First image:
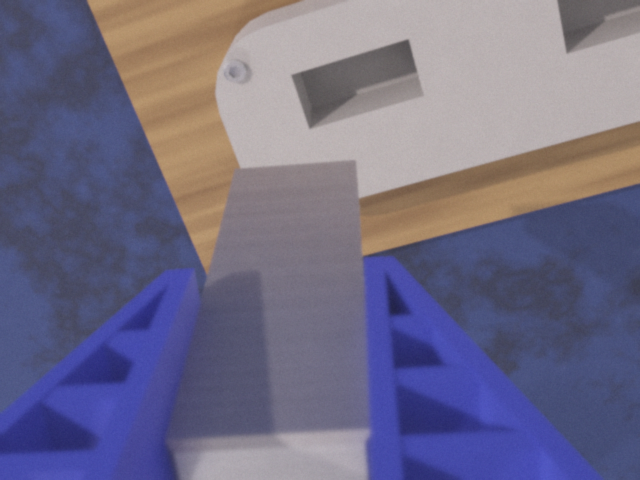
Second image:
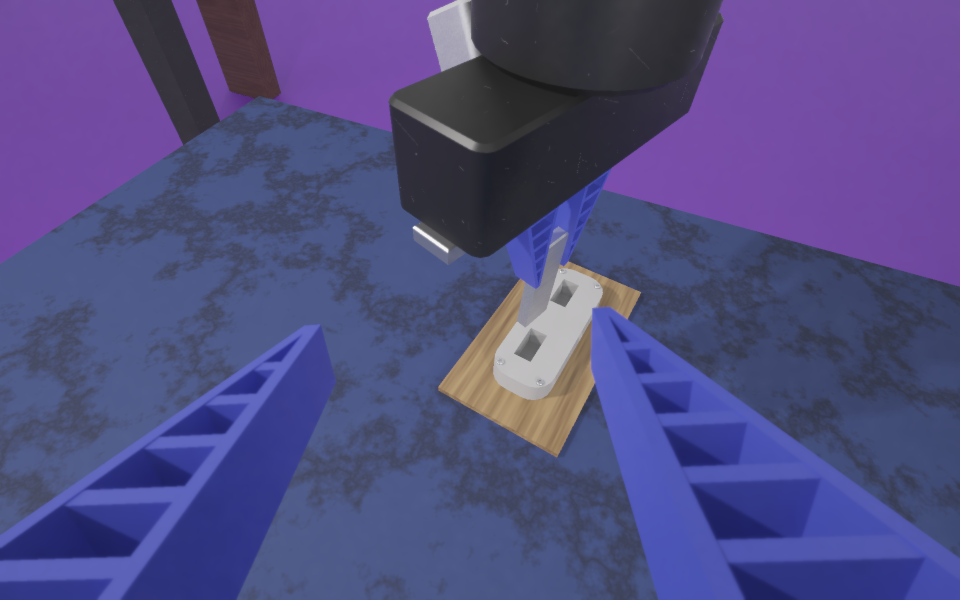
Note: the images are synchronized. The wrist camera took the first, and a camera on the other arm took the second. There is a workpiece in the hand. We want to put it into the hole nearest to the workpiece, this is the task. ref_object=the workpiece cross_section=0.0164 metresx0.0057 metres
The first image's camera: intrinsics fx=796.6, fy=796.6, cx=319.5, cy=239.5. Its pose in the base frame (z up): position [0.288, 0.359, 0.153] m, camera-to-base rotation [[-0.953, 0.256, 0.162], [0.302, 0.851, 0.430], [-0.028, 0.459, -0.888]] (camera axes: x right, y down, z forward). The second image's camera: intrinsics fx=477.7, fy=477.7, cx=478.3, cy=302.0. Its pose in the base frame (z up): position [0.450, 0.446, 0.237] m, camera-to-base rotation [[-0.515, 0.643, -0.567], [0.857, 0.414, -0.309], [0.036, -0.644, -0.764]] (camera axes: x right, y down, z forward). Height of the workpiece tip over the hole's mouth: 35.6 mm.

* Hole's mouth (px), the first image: [357, 85]
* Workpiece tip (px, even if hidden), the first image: [297, 181]
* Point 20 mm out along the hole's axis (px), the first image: [359, 123]
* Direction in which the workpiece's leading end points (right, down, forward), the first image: [0.01, -0.49, 0.87]
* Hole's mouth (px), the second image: [530, 344]
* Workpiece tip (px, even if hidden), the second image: [531, 316]
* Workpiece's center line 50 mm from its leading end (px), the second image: [550, 242]
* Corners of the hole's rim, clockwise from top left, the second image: [531, 327], [547, 335], [530, 362], [513, 353]
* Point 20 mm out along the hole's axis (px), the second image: [535, 322]
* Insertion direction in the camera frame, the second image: [-0.04, 0.64, 0.76]
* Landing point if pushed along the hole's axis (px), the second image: [523, 356]
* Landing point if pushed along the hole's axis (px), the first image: [308, 101]

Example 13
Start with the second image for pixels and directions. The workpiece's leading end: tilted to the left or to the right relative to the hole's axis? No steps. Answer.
Left

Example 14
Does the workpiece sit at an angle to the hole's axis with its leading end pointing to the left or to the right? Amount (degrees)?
Left, 2 deg

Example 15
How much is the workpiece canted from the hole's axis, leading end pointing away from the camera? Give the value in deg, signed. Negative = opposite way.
1

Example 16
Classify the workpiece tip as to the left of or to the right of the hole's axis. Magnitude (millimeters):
Left, 2.6 mm

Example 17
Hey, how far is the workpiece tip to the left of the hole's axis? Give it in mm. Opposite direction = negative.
2.6

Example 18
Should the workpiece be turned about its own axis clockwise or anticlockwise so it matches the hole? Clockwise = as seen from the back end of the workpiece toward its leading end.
Anticlockwise

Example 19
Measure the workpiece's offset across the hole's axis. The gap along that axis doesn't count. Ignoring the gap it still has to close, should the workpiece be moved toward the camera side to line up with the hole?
No

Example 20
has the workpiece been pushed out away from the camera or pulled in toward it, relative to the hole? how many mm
pulled in toward the camera, 8.8 mm
